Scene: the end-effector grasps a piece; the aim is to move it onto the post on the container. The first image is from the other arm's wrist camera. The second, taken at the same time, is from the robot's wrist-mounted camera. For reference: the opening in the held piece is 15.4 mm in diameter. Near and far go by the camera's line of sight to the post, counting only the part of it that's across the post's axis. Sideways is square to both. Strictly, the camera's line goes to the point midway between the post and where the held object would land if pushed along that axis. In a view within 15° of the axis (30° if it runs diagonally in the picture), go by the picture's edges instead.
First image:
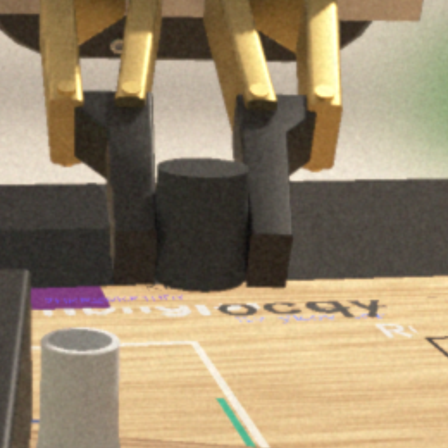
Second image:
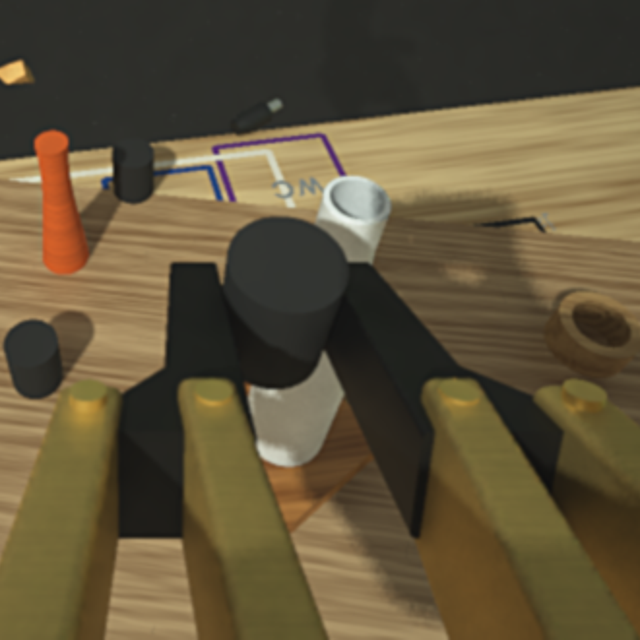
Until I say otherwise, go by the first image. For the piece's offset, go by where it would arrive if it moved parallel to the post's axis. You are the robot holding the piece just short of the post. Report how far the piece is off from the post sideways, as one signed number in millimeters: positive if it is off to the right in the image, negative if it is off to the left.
+23.3 mm
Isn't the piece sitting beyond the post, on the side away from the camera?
Yes
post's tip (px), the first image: (80,339)
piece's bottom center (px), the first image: (199,278)
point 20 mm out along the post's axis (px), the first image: (82,235)
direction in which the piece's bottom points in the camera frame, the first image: [-0.02, 0.99, 0.17]
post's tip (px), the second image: (357,198)
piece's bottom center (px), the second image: (267,342)
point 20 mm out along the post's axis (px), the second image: (378,132)
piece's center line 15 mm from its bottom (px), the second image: (279,295)
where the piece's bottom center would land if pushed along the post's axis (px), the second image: (267,345)
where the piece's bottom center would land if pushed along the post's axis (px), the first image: (199,284)
